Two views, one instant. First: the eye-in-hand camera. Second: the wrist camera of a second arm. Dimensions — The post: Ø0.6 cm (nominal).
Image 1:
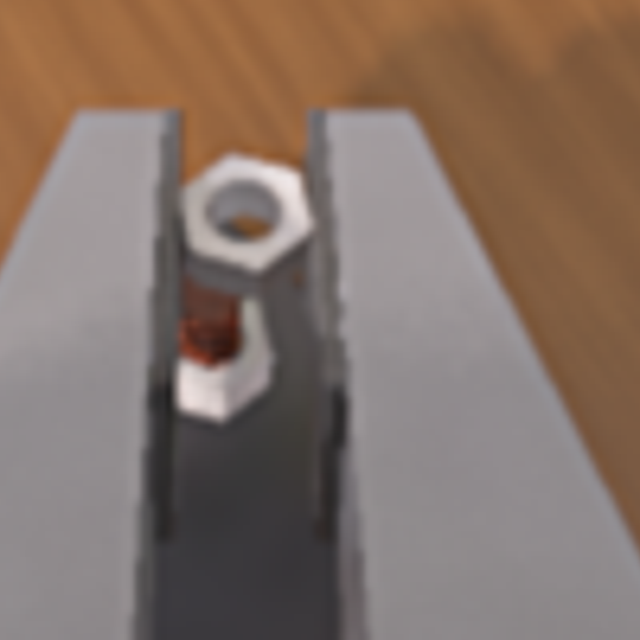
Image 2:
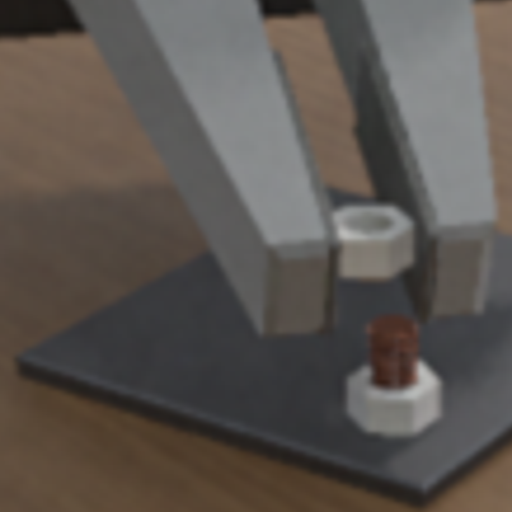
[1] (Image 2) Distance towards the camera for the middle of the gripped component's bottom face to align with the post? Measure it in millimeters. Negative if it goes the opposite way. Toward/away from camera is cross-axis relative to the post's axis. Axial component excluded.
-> 0
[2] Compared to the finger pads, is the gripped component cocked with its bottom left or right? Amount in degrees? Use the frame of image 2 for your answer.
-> 0°
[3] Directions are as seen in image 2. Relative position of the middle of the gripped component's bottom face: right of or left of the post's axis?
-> left
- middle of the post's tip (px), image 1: [210, 294]
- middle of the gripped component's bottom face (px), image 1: [244, 246]
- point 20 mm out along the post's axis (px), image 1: [207, 154]
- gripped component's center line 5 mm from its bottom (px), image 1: [244, 211]
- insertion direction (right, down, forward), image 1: [0.00, 0.64, 0.77]
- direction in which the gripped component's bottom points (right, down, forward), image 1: [0.00, 0.64, 0.77]
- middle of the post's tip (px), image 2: [393, 324]
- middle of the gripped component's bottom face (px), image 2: [367, 262]
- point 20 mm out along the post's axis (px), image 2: [392, 170]
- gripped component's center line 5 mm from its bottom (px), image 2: [367, 223]
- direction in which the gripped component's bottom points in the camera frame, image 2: [-0.03, 0.89, 0.45]
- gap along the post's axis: 8 mm
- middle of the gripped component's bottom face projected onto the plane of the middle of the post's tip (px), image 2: [368, 325]
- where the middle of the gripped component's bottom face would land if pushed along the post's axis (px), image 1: [243, 301]
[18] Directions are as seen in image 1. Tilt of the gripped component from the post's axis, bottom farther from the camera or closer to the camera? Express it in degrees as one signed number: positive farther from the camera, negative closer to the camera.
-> 0
